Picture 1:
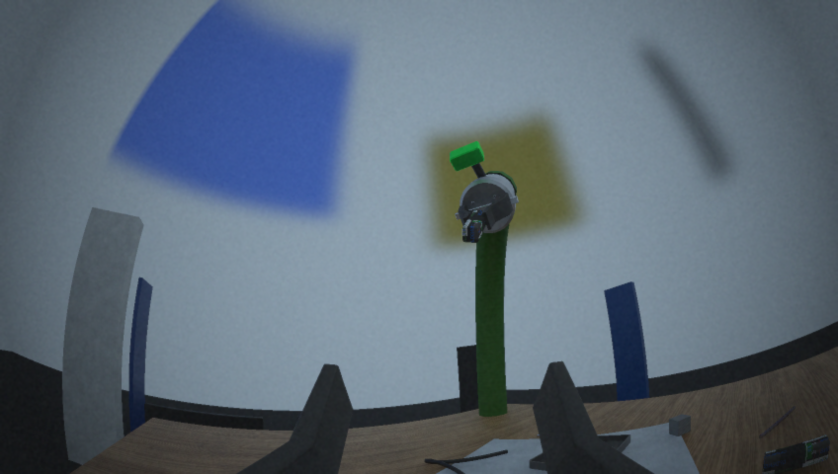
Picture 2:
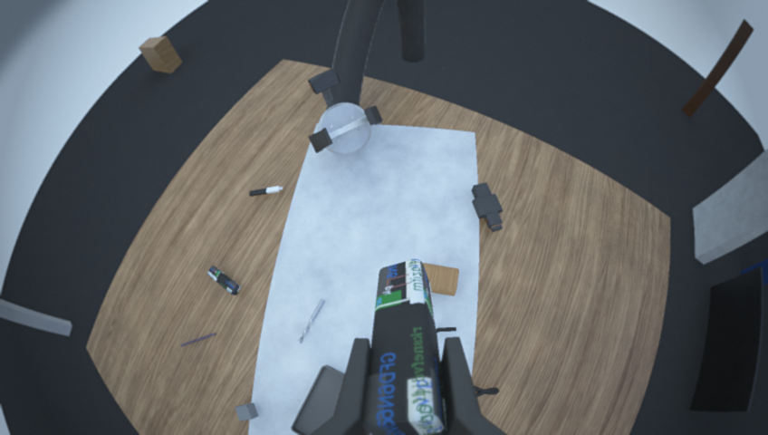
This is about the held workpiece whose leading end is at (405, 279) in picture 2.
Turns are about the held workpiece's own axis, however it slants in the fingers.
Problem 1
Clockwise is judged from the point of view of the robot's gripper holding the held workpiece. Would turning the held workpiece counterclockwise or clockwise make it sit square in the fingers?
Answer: Clockwise
